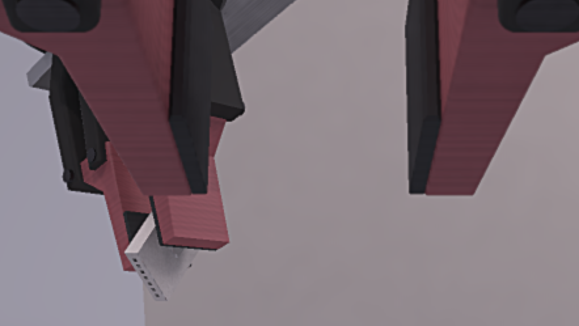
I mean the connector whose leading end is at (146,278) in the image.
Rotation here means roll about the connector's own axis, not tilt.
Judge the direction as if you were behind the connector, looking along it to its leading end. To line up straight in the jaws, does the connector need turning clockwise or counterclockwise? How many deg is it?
clockwise, 26°

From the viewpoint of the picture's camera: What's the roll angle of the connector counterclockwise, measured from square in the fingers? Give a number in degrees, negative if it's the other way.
-26

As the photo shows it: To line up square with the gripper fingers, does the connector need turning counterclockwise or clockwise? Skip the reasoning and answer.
counterclockwise
